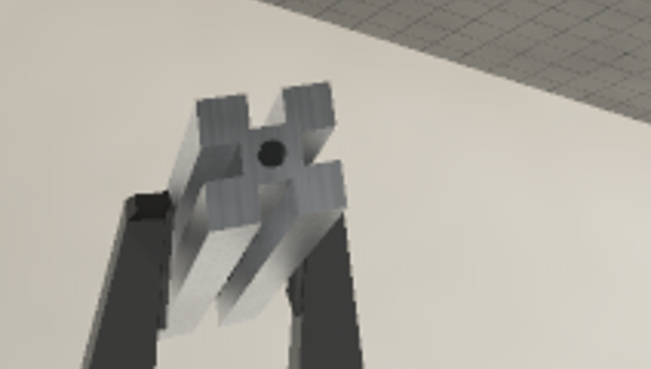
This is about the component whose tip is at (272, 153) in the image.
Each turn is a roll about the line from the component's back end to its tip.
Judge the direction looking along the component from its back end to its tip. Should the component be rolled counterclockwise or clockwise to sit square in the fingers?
Counterclockwise
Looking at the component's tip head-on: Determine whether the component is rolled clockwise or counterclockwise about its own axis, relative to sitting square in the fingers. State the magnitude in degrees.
7° counterclockwise
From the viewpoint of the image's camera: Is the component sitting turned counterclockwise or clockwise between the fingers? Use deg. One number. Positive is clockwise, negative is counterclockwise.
-7
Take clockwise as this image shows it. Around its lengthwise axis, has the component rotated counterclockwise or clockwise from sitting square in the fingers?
Counterclockwise
